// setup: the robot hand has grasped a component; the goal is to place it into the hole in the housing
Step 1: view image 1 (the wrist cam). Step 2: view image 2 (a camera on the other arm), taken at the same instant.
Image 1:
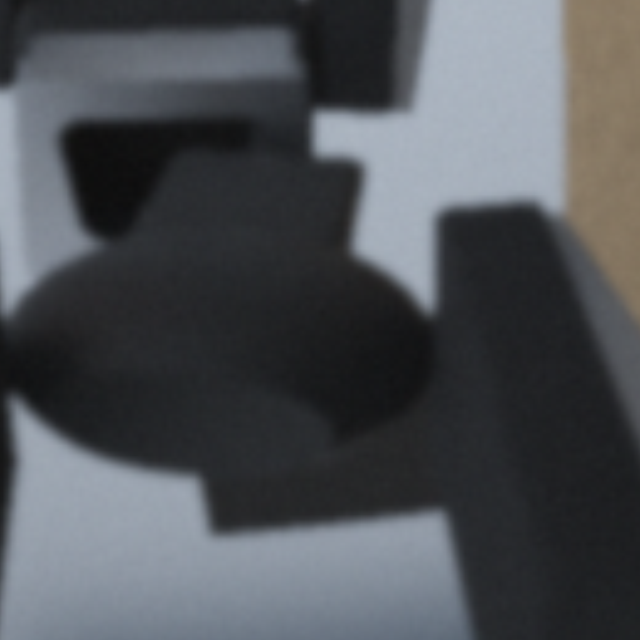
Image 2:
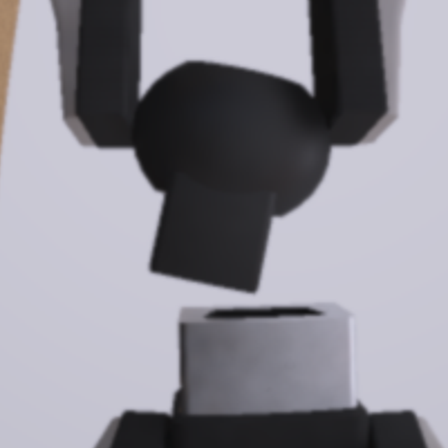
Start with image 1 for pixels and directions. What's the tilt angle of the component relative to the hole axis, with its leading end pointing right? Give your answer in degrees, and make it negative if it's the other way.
13
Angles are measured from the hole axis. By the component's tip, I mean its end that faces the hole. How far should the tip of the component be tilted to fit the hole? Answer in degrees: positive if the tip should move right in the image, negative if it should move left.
-13°
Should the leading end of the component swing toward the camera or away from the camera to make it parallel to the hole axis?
away
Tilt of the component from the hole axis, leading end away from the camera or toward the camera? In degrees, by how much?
4° toward
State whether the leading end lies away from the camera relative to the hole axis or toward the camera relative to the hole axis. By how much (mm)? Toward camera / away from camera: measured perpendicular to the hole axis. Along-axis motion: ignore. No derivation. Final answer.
0.7 mm away
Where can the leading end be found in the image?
[271, 205]
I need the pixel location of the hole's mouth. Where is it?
[163, 181]
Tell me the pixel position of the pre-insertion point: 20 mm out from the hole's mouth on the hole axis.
[159, 280]
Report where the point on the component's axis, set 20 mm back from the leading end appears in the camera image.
[223, 327]
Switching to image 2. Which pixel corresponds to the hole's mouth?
[262, 312]
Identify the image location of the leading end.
[201, 283]
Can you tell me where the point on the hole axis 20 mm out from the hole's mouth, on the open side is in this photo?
[259, 182]
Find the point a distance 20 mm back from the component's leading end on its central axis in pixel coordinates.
[228, 156]
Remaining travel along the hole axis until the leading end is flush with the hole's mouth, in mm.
4.7 mm
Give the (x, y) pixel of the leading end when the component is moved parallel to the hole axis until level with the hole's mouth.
[202, 313]
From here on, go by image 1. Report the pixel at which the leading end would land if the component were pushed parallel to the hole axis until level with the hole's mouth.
[269, 184]
